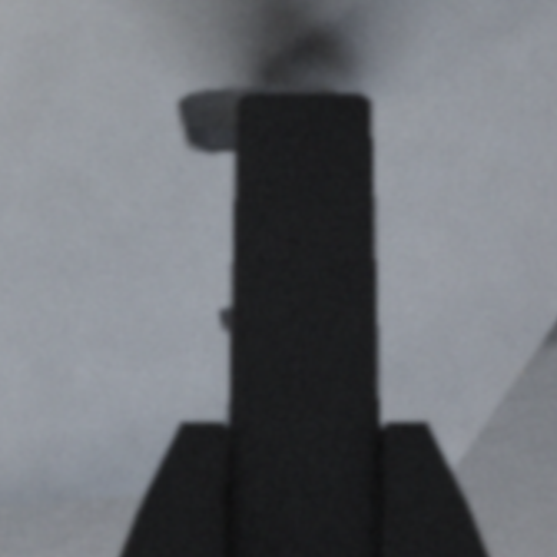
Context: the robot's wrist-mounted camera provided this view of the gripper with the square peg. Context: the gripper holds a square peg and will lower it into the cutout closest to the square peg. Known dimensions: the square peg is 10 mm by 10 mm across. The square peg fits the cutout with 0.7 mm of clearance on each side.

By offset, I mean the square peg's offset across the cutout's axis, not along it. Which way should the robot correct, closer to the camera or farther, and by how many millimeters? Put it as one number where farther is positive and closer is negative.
+2.5 mm

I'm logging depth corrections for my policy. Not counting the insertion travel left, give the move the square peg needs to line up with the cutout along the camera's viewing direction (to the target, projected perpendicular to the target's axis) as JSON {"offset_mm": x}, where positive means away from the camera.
{"offset_mm": 2.5}

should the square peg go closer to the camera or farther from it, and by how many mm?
farther from the camera, 2.5 mm

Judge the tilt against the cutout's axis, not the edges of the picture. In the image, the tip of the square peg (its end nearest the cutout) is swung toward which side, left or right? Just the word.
right

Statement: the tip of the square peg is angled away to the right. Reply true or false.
true

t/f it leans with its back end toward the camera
true

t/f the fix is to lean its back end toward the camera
false

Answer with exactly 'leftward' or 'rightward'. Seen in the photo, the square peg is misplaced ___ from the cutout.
rightward

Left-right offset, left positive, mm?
-3.5 mm

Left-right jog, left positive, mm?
3.5 mm
